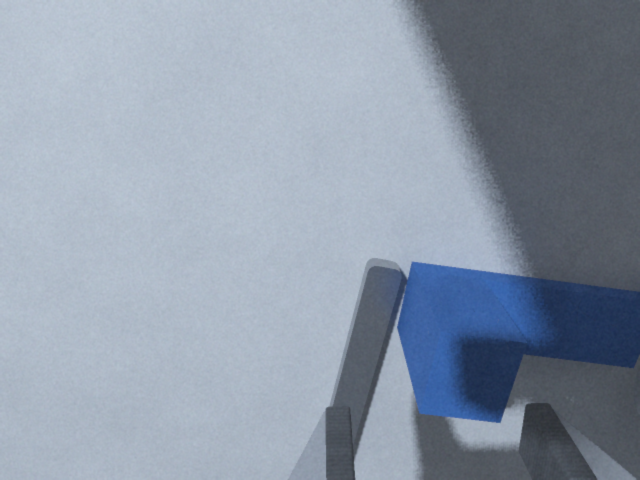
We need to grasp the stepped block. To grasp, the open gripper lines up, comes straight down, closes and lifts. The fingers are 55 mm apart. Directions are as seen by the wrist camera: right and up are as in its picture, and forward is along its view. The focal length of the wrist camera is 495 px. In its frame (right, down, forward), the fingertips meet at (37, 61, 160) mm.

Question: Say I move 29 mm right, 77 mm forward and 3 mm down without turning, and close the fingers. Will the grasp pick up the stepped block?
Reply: Yes

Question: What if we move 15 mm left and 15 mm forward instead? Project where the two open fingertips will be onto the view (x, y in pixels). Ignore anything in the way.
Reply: (306, 414) and (462, 411)
